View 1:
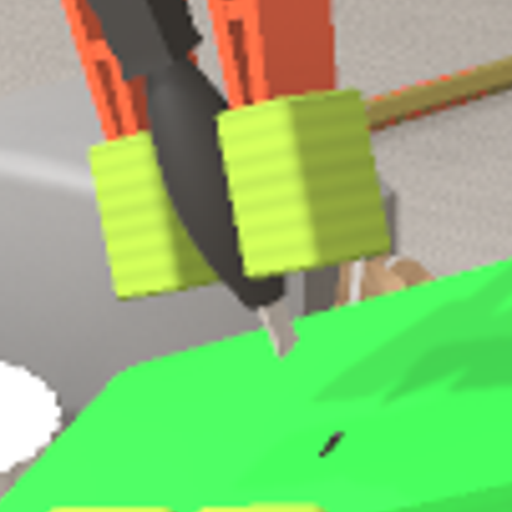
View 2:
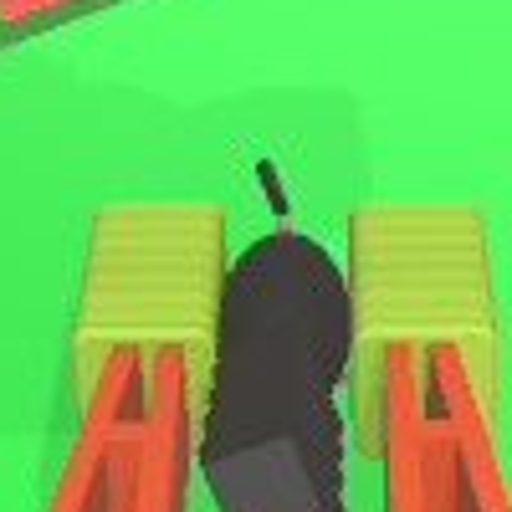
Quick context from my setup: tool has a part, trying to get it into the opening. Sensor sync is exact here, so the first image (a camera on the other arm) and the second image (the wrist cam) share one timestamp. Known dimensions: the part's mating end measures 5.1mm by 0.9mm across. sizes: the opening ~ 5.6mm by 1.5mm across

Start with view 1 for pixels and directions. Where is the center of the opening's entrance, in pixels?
(332, 443)
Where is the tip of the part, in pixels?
(289, 348)
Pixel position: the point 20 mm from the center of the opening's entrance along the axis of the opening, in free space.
(258, 276)
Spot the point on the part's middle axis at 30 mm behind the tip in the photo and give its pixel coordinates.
(176, 90)
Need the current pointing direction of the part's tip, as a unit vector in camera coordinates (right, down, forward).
[0.39, 0.88, 0.26]
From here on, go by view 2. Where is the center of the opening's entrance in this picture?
(272, 189)
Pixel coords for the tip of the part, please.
(292, 241)
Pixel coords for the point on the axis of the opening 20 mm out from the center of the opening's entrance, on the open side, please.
(264, 256)
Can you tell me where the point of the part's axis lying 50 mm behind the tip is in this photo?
(271, 493)
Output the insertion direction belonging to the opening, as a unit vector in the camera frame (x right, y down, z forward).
[0.01, -0.20, 0.98]
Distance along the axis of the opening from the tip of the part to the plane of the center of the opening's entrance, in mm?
10.8 mm
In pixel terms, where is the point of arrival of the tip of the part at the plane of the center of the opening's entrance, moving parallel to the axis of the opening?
(294, 206)
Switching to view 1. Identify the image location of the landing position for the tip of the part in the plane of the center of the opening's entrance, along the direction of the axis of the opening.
(327, 436)
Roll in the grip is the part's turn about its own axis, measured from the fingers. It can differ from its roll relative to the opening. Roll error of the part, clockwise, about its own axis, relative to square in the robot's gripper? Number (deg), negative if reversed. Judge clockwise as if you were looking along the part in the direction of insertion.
-20.6
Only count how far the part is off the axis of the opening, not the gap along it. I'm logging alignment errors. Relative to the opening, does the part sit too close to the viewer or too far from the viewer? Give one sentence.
It sits too far from the viewer.
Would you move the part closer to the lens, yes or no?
Yes
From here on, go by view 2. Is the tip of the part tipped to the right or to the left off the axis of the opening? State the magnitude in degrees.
right, 0.1°
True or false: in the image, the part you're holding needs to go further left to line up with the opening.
True
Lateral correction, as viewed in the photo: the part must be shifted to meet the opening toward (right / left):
Left
